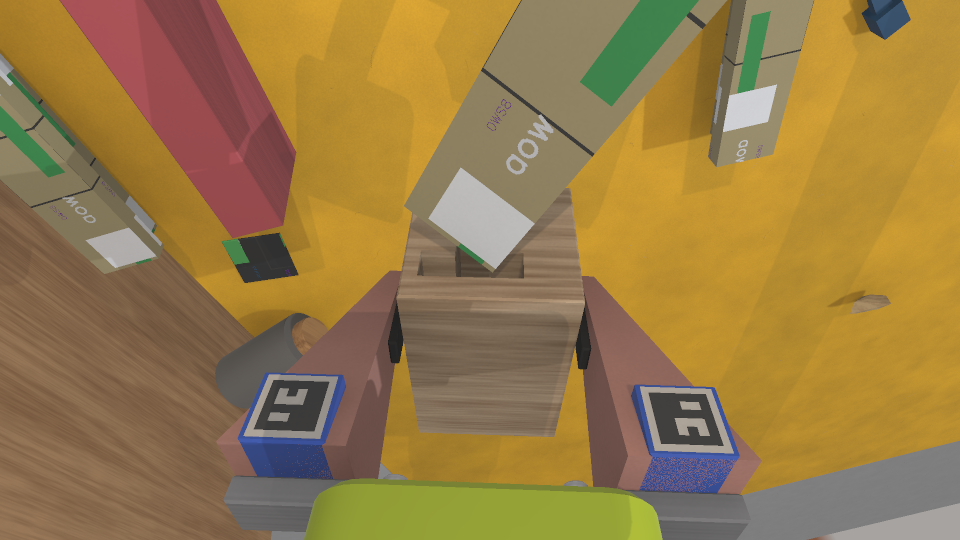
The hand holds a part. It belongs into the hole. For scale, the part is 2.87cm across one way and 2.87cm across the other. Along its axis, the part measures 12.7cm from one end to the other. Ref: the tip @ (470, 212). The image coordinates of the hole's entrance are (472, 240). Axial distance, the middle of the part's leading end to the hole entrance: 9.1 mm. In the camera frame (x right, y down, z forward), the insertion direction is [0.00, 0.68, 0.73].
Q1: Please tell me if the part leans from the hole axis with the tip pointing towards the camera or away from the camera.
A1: Away
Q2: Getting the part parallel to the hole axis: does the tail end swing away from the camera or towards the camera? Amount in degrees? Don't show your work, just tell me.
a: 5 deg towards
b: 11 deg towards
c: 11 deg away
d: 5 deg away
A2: d
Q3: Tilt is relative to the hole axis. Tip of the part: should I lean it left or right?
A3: Right.
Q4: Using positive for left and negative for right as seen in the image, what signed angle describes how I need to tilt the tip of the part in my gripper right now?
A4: -27°
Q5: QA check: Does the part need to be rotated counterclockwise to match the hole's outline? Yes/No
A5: Yes
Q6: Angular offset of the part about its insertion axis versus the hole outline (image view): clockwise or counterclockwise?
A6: clockwise
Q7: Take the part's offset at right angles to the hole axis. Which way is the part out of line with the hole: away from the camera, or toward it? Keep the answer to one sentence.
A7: It is out of line away from the camera.
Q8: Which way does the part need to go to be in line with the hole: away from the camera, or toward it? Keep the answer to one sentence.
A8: It needs to go toward the camera.
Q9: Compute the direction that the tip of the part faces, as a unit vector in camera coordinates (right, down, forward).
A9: [-0.46, 0.56, 0.69]
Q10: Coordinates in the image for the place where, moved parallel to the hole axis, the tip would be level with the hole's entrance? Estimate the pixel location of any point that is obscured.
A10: (470, 235)
